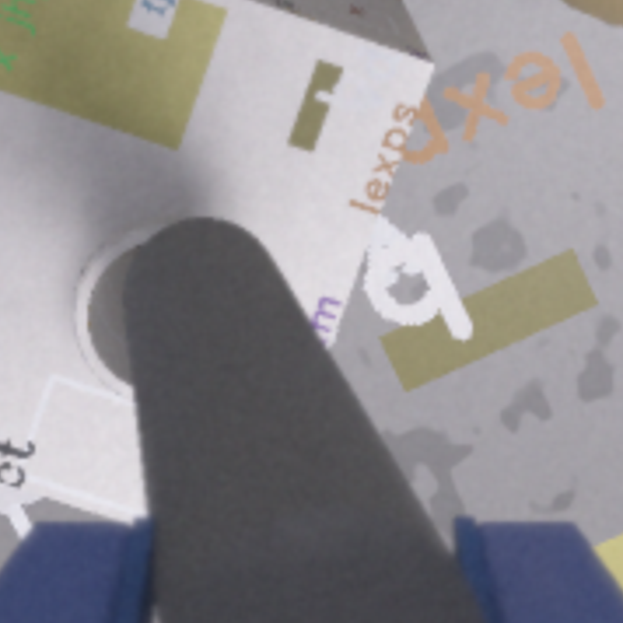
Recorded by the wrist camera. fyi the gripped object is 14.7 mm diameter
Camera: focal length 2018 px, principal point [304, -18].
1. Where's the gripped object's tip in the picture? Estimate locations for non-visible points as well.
[202, 296]
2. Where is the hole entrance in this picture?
[167, 318]
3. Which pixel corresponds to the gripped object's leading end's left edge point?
[123, 290]
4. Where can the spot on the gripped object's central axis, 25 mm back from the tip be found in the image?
[221, 351]
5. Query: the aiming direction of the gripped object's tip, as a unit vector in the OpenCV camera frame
[-0.11, -0.02, 0.99]
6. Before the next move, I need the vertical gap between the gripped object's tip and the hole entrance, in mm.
19.5
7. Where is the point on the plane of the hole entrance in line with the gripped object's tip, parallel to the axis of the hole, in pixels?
[206, 239]
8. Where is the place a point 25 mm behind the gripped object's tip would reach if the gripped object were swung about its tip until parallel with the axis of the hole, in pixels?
[196, 390]
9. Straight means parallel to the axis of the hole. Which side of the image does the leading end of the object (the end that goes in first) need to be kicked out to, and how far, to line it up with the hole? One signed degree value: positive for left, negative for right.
-4°
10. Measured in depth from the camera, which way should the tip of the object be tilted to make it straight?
Toward the camera
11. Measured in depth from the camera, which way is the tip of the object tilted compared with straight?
Away from the camera
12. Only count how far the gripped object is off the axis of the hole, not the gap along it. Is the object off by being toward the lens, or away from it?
Toward the lens, 8.7 mm.
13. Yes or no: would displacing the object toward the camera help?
No
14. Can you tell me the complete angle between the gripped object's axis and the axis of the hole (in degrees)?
9
